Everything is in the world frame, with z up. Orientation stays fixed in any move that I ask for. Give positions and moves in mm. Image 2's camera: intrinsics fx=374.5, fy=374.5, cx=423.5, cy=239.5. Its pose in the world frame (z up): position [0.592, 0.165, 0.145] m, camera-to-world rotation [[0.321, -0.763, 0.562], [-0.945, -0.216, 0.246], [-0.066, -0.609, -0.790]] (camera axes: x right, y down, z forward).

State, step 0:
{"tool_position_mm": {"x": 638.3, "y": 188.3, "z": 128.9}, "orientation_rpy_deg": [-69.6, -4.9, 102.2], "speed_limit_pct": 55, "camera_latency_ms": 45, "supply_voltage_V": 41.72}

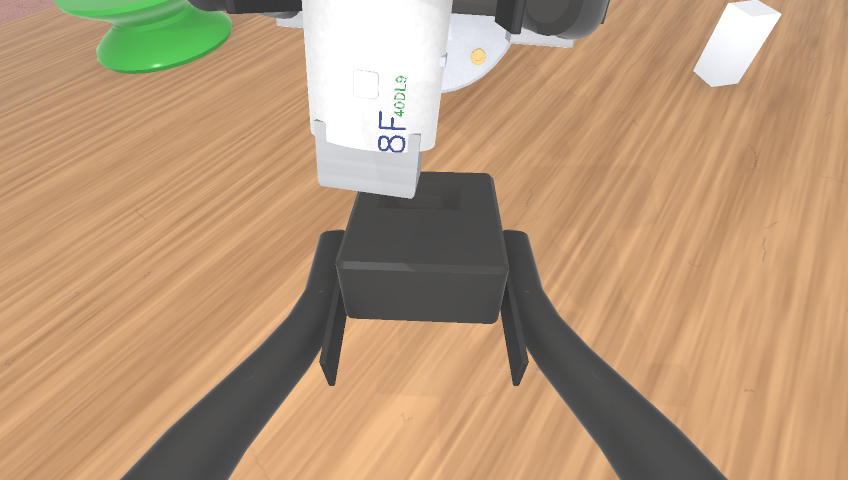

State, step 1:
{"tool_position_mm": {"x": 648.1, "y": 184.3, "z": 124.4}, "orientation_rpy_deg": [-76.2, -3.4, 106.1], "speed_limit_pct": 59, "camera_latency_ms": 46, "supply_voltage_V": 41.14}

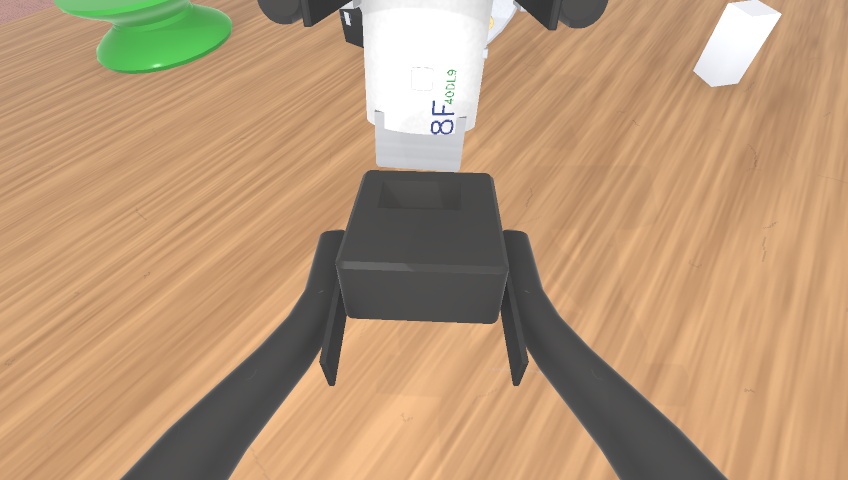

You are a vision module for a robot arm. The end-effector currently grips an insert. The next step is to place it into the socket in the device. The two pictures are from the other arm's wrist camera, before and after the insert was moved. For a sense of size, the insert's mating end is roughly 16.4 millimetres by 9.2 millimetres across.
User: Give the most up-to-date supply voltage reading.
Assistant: 41.14 V
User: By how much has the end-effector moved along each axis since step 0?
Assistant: {"x": 9.8, "y": -4.0, "z": -4.5}
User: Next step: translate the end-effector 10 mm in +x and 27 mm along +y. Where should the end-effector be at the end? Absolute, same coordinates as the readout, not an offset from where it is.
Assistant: {"x": 658.1, "y": 211.3, "z": 124.4}
